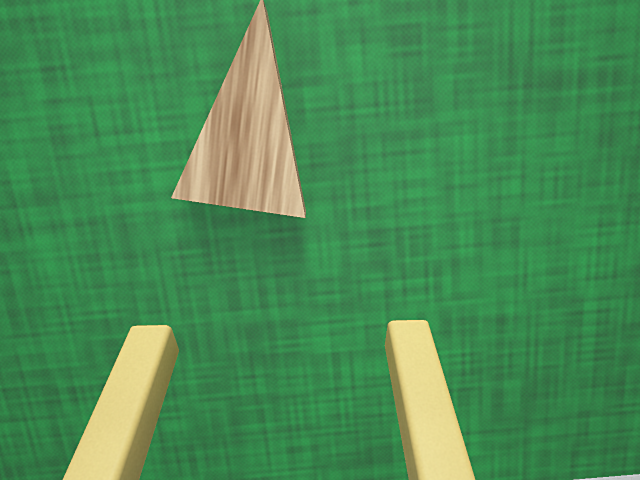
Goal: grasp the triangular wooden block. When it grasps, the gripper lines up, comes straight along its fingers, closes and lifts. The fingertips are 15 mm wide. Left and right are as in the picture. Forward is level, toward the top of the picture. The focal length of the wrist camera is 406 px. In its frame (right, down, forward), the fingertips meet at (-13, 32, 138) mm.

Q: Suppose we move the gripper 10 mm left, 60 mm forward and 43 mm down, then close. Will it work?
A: Yes

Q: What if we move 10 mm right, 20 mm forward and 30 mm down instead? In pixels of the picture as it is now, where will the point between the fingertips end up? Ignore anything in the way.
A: (310, 257)

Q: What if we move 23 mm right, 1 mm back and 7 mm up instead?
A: (352, 348)

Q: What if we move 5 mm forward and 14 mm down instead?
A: (283, 307)

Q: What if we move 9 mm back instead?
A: (281, 360)
